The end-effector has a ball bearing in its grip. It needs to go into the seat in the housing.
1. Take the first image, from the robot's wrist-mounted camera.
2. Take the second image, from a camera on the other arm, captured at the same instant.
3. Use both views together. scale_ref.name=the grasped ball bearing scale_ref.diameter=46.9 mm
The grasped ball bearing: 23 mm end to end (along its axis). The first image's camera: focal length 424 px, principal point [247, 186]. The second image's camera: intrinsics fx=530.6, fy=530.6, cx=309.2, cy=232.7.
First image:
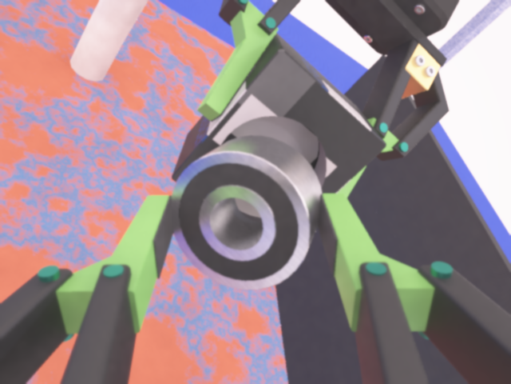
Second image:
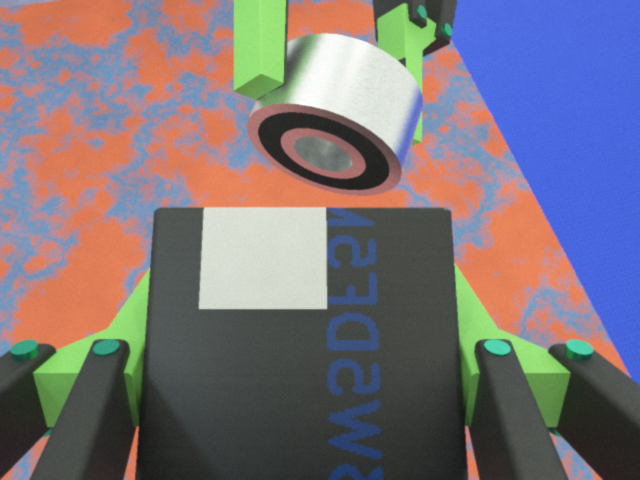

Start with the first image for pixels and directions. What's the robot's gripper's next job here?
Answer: Tilt the ball bearing's rear end 18° right and 9° to the far side, pivoting on its leading end. Shift the ball bearing 6 mm right and 2 mm to the far side. Then slide it straight in.
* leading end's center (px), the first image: [258, 199]
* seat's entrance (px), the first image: [270, 170]
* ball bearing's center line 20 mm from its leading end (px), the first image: [239, 220]
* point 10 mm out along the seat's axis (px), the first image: [271, 180]
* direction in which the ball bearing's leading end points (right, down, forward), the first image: [0.32, -0.31, 0.90]
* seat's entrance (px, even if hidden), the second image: [303, 248]
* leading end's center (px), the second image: [322, 154]
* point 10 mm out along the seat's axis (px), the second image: [303, 212]
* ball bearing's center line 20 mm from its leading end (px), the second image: [343, 99]
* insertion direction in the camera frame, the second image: [0.00, 0.97, -0.24]
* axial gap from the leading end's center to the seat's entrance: 28 mm
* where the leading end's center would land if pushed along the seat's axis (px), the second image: [323, 250]
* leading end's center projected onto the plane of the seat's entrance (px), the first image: [256, 166]

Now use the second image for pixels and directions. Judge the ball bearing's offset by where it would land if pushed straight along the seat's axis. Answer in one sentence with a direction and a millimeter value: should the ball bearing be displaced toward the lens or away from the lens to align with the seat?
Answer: It should be displaced 3 mm toward the lens.

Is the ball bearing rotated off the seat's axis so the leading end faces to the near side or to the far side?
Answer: near side
